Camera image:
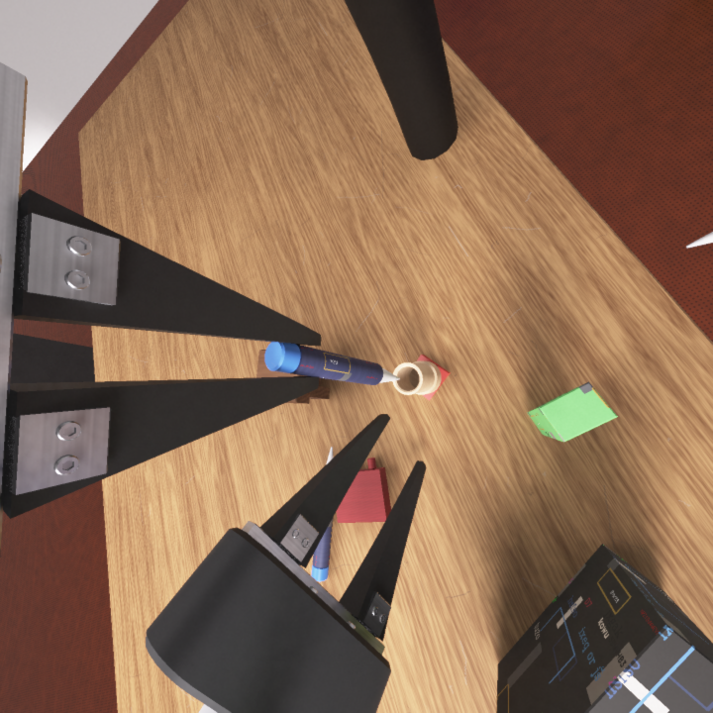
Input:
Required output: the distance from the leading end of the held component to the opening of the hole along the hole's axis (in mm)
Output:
11.4 mm
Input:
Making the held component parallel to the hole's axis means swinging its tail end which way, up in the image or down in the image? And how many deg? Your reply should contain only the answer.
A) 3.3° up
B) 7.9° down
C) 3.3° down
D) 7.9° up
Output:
B
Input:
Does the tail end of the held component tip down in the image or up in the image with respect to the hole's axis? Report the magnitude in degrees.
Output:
up, 7.9°
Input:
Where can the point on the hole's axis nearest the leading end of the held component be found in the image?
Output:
[401, 379]
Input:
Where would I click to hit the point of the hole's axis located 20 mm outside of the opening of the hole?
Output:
[396, 379]
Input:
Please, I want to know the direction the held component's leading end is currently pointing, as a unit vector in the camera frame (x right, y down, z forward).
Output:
[0.63, 0.15, 0.76]
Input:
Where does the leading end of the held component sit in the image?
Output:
[399, 378]
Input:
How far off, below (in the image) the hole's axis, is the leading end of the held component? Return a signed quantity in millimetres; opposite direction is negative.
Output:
-0.4
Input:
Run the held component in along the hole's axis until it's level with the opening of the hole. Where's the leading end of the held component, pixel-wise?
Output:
[404, 378]
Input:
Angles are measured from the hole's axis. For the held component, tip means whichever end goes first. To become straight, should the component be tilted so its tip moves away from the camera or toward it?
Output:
It should be tilted so its tip moves away from the camera.
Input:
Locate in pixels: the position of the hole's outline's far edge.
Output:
[395, 379]
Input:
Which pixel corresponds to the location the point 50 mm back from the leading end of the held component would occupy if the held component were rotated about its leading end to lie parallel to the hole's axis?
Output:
[365, 381]
